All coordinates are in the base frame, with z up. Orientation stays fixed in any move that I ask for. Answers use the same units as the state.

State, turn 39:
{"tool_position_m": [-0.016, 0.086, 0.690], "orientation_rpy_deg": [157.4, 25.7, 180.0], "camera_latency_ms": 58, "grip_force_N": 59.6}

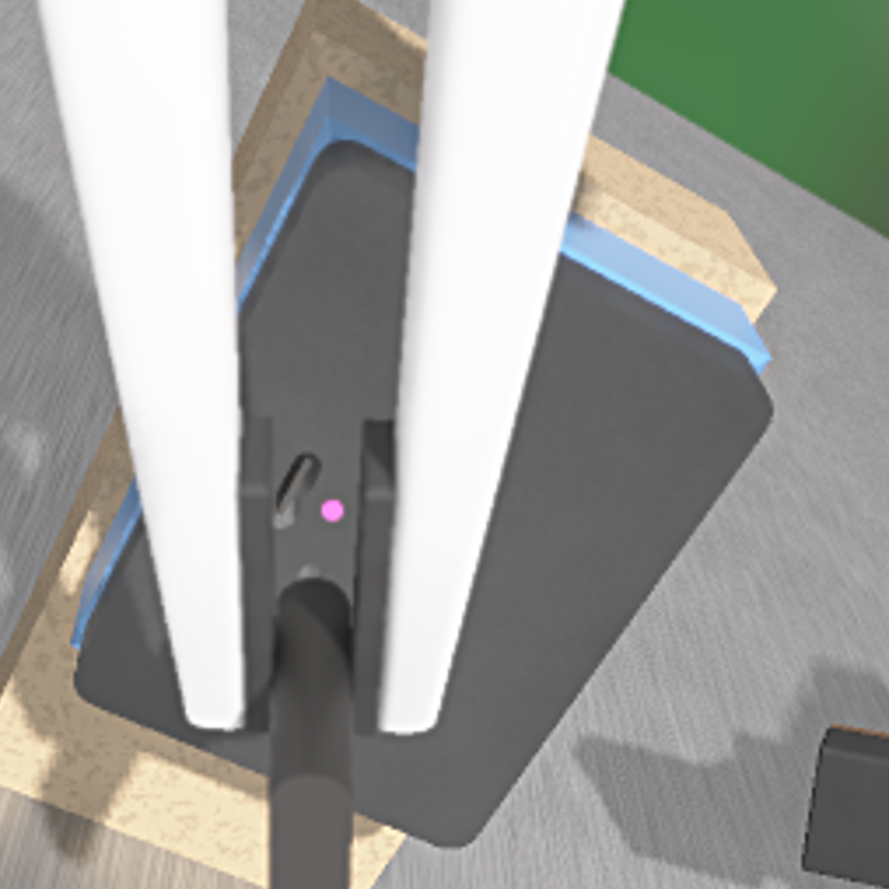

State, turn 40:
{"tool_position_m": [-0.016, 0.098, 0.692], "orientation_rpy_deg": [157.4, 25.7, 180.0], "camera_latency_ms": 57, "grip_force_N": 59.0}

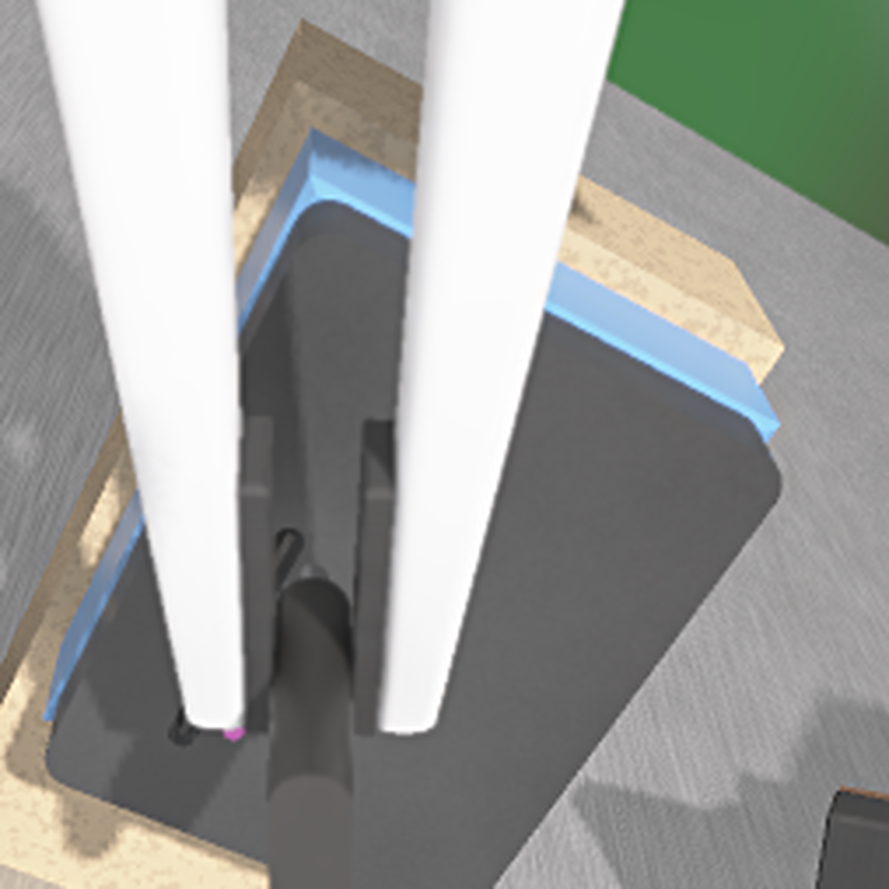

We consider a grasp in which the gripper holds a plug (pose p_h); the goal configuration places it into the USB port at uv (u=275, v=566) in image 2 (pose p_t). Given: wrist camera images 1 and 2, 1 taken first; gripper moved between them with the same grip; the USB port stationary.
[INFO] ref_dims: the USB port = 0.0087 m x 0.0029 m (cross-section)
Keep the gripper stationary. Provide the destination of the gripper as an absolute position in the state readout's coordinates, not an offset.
[-0.016, 0.098, 0.692]
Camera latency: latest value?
57 ms
